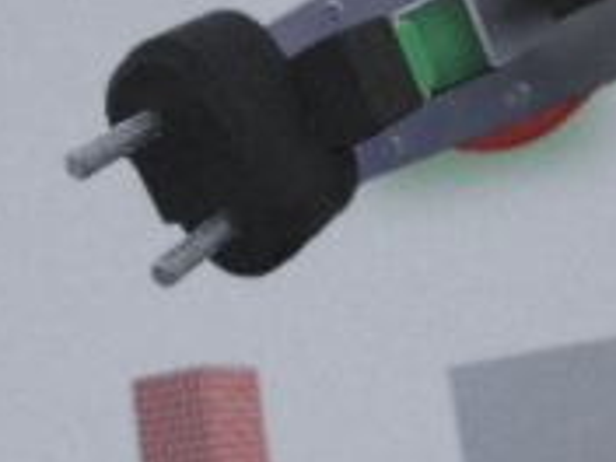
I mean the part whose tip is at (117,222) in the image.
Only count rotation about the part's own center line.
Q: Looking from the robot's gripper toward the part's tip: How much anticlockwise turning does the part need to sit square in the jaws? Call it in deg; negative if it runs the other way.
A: 12
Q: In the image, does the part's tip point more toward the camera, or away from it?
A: Toward
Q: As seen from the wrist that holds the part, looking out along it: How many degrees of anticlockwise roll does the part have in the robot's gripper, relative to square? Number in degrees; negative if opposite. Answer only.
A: -12
